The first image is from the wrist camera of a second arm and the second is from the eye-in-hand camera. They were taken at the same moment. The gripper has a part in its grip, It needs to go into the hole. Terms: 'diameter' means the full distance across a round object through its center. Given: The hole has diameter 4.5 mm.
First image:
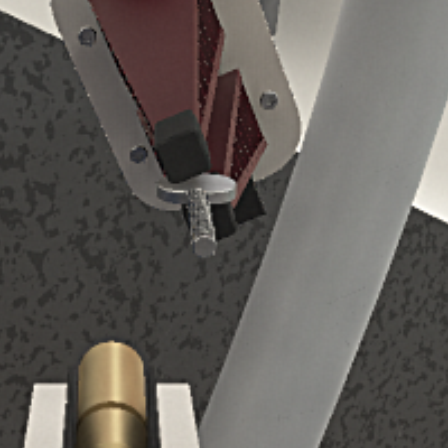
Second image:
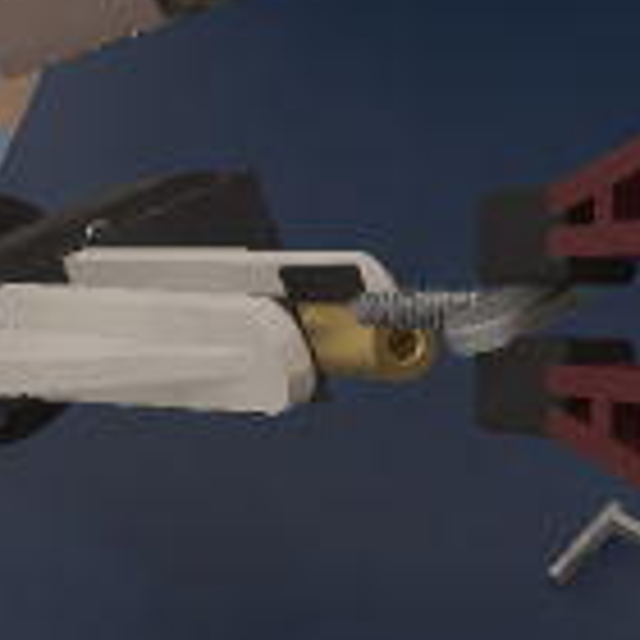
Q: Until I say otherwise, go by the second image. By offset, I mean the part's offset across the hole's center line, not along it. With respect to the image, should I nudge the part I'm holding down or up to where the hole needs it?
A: down

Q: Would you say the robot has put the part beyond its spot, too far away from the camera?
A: No

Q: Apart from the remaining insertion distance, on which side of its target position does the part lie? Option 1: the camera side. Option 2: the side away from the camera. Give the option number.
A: 1

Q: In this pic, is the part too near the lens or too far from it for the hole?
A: Too near
